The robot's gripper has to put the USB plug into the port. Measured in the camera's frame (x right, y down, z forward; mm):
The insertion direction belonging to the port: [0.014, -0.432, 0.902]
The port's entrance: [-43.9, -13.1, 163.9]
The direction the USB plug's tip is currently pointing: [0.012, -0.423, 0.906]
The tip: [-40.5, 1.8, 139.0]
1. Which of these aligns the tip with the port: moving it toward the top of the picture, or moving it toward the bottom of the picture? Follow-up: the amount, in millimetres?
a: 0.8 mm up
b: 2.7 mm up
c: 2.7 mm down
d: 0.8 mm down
b
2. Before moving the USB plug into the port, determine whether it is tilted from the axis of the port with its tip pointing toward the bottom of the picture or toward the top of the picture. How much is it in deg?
Down, 0.5 deg
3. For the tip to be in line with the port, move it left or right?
Left
